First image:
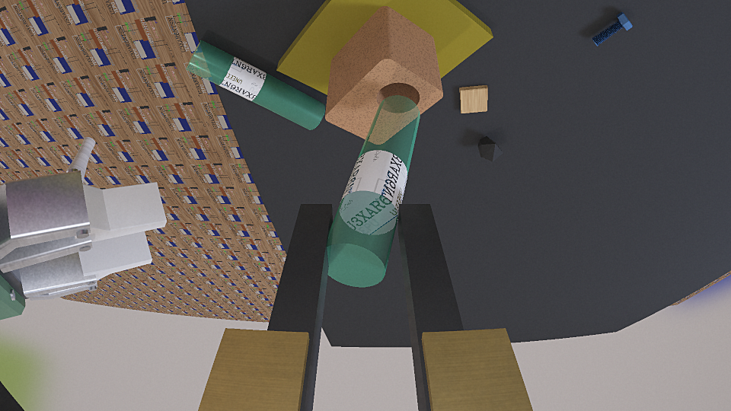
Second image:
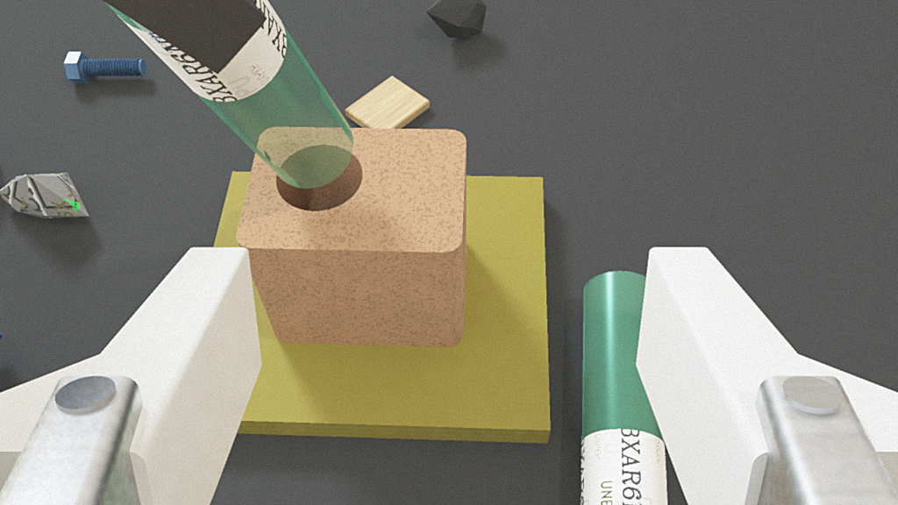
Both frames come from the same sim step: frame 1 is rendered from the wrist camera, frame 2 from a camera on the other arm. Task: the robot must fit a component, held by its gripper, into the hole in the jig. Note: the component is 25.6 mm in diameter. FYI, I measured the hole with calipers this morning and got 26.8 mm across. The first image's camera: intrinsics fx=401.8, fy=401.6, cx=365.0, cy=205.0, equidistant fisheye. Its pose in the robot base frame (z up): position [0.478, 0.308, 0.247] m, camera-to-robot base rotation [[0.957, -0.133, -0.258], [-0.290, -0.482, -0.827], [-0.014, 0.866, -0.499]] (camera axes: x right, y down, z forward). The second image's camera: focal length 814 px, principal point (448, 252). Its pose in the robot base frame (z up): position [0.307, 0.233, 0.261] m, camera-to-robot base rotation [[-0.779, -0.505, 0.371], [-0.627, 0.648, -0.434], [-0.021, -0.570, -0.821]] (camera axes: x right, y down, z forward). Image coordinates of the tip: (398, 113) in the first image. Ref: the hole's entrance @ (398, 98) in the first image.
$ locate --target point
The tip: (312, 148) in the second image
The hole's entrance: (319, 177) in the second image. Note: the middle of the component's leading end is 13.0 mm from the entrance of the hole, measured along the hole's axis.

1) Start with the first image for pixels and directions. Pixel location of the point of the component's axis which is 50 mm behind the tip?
(384, 161)
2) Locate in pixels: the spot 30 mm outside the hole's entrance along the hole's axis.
(400, 135)
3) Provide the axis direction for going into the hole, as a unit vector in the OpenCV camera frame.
[0.01, -0.87, 0.50]
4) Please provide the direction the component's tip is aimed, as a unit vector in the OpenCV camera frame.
[0.21, -0.66, 0.72]
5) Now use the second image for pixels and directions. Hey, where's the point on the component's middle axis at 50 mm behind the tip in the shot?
(247, 68)
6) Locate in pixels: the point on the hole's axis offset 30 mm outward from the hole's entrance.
(303, 107)
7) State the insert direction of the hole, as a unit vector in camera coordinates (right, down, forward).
[0.02, 0.57, 0.82]
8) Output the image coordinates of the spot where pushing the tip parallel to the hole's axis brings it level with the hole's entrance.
(319, 177)
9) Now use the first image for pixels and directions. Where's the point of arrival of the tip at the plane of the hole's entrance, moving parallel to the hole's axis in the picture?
(398, 98)
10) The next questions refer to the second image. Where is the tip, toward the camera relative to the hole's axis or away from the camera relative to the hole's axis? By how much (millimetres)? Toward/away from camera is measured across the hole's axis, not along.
0 mm
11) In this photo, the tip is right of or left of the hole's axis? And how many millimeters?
0 mm
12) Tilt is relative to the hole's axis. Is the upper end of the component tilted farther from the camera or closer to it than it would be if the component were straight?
closer
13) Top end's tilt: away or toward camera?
toward
